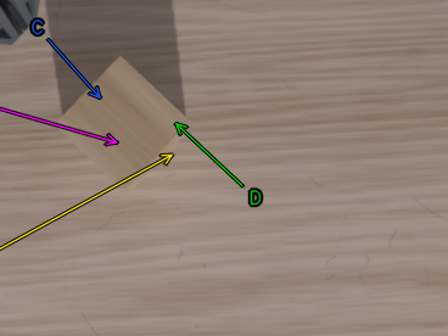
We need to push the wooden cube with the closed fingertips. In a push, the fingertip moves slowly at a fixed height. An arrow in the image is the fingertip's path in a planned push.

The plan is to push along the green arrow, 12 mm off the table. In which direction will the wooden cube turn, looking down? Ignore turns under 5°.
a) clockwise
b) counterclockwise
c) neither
b
